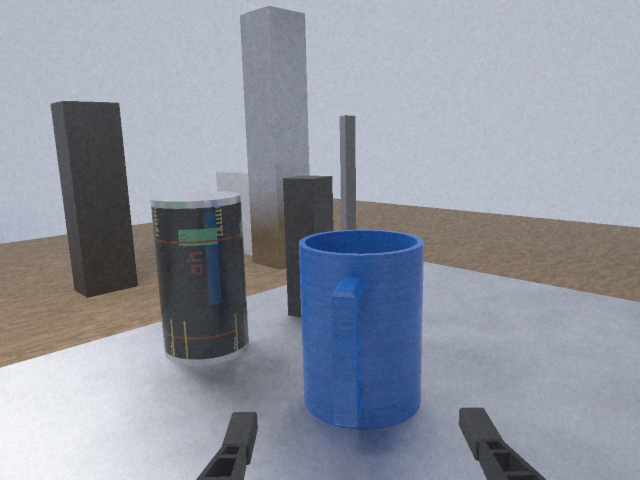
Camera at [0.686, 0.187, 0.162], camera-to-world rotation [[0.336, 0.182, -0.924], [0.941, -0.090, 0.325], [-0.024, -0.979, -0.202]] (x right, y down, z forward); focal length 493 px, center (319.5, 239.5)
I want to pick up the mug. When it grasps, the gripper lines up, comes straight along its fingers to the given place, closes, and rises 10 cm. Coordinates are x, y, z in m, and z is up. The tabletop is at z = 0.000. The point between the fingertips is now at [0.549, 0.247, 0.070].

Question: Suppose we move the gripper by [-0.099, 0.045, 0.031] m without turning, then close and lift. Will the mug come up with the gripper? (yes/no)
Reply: no

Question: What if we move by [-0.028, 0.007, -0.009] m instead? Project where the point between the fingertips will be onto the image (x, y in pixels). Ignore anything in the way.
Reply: [345, 399]

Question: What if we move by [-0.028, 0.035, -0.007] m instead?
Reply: [409, 381]
